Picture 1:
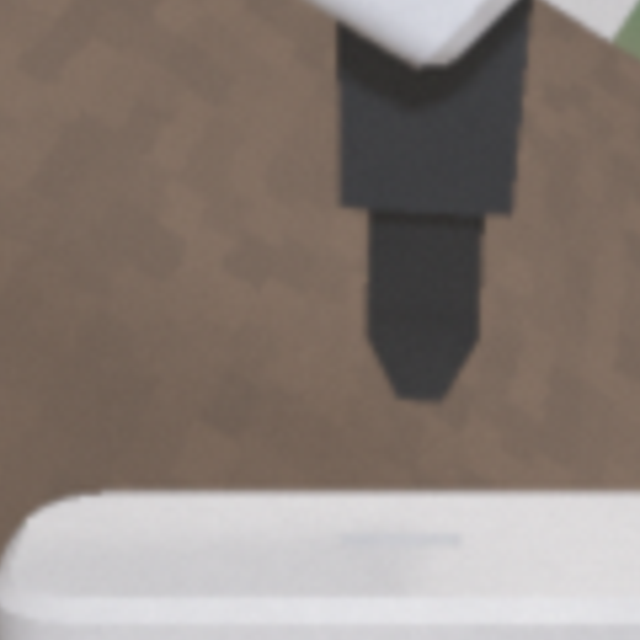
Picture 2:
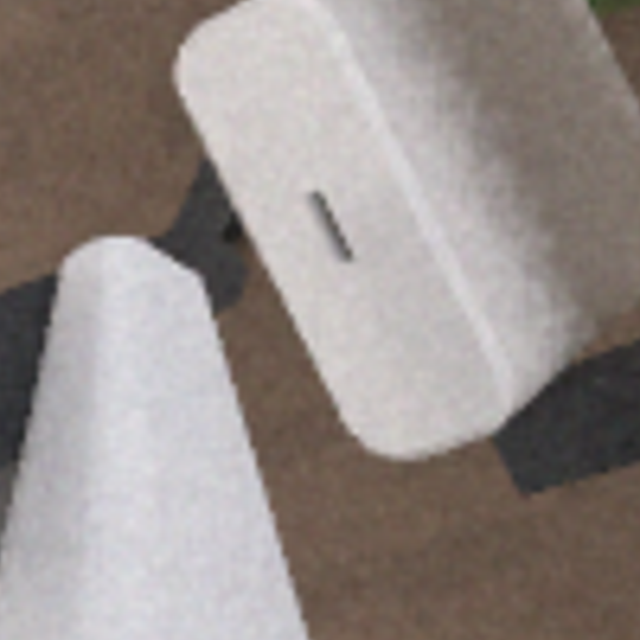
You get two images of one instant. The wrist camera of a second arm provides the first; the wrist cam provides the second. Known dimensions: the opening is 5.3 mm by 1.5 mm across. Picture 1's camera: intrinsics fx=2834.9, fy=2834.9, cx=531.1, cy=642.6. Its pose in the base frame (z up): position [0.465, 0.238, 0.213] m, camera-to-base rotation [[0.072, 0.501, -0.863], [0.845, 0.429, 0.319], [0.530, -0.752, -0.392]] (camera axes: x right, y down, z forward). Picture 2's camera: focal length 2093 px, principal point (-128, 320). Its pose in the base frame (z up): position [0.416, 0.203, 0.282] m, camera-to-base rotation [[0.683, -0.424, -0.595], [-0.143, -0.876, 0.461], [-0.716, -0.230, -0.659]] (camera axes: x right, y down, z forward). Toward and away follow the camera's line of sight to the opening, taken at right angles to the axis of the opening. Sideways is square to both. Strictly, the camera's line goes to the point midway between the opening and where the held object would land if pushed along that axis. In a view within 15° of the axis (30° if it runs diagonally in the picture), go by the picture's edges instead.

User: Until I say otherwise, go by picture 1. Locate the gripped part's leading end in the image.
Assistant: (419, 399)

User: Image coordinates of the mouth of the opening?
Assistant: (400, 540)

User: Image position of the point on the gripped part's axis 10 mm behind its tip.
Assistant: (428, 181)

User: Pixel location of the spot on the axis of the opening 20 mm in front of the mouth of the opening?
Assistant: (391, 93)

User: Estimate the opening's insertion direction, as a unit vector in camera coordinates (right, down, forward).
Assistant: [0.00, 0.91, 0.41]

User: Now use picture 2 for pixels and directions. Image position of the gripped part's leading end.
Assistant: (239, 260)

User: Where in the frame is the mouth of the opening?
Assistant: (328, 227)

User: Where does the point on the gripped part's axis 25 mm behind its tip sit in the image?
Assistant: (29, 360)

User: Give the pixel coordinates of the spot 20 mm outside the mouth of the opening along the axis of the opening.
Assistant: (189, 314)

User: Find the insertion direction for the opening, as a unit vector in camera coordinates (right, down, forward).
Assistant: [0.60, -0.30, 0.74]

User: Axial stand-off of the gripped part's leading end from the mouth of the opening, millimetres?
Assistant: 5.0 mm

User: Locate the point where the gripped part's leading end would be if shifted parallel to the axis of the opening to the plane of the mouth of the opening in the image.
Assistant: (272, 240)

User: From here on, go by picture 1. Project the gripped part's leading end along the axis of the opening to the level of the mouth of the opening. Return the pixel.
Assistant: (421, 503)

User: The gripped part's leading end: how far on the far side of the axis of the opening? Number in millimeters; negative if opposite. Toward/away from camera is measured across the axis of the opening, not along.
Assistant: 4.5

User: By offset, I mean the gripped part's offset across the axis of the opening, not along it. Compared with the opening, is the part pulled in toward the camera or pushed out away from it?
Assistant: Pushed out

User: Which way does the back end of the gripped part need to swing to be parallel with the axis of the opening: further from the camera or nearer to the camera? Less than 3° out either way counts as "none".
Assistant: none

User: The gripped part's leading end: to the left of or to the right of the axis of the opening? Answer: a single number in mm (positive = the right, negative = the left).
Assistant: 1.0

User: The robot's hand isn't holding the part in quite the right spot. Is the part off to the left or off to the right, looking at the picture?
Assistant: It's off to the right.

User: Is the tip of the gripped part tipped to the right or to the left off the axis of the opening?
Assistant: left

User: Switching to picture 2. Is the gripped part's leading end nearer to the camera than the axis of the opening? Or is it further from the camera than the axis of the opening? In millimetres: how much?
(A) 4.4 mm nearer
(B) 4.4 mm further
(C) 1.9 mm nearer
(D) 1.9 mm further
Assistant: B

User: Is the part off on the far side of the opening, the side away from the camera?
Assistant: Yes

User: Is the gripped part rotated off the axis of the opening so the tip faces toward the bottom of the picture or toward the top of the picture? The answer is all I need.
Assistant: down

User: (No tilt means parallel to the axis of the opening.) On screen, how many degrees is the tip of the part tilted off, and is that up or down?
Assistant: 3.2°, down
